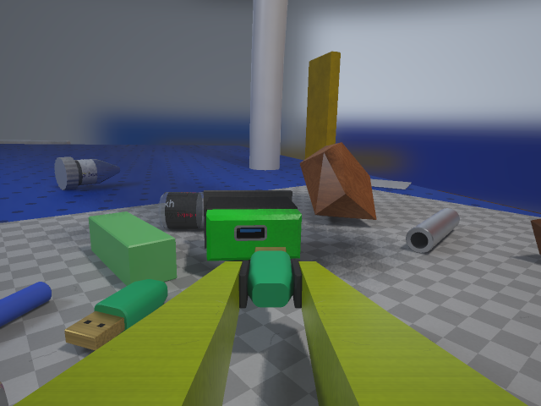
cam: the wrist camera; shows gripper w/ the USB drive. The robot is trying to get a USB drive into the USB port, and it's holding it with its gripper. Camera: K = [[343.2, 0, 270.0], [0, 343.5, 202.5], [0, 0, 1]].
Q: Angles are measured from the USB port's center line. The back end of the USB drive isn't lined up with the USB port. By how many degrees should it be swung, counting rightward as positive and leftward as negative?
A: +7°
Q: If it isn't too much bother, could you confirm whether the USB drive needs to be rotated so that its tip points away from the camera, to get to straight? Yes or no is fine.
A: No
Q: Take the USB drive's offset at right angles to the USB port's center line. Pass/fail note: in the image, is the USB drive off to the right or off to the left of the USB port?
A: Off to the right
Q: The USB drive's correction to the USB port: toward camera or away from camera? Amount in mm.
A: Toward camera, 3.0 mm.
